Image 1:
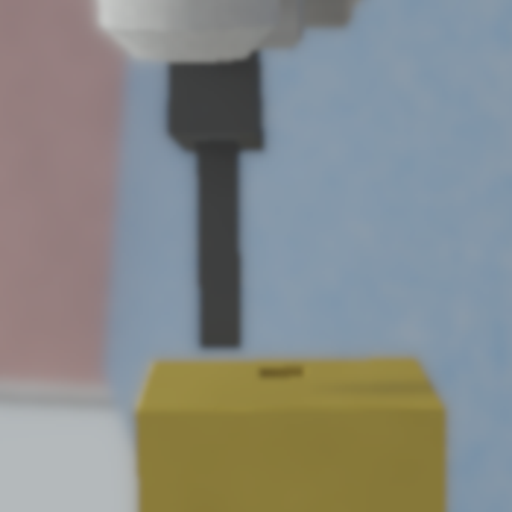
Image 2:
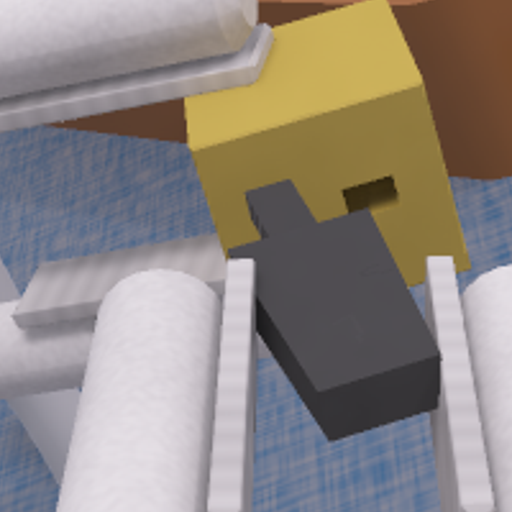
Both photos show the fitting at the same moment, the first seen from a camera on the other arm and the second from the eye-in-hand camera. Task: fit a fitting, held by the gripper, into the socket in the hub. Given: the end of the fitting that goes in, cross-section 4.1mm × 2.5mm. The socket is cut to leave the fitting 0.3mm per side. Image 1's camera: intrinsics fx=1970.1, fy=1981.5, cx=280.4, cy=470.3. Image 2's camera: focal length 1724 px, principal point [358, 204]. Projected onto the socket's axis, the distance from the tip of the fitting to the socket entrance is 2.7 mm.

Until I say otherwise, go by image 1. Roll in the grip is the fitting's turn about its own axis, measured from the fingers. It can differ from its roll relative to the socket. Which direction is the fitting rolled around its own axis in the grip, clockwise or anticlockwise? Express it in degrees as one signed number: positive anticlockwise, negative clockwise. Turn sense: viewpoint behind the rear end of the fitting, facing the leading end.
+11
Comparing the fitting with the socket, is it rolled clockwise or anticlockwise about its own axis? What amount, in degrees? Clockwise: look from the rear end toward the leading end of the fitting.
clockwise, 4°
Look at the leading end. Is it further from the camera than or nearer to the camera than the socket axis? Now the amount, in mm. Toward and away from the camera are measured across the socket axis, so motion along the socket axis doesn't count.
nearer, 8 mm
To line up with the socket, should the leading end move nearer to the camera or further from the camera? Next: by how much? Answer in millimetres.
further, 8 mm
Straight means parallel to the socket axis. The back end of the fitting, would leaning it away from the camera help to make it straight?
No
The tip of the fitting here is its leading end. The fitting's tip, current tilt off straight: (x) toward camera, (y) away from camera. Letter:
x
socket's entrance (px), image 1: [282, 372]
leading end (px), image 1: [220, 350]
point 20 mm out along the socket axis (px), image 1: [279, 67]
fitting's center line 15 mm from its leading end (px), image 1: [217, 108]
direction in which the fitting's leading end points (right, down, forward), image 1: [0.01, 1.00, 0.06]
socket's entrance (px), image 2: [371, 197]
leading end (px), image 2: [269, 197]
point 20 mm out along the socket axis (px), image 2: [405, 305]
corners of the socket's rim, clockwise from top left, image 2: [341, 189], [392, 174], [401, 205], [350, 220]
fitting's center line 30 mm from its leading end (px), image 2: [362, 357]
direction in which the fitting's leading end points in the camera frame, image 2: [-0.26, -0.38, 0.89]
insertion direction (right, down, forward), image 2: [-0.12, -0.42, 0.90]
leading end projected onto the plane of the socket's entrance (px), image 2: [267, 184]
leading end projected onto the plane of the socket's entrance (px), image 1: [221, 392]
